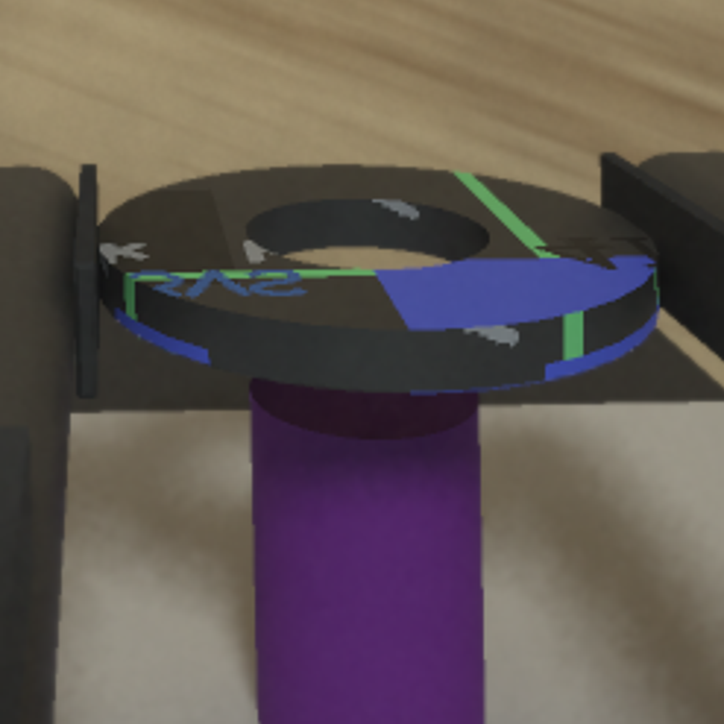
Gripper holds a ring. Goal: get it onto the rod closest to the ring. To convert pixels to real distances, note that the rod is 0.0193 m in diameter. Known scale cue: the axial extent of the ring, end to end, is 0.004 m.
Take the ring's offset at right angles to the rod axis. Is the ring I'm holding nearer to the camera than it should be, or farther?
It's nearer than it should be.
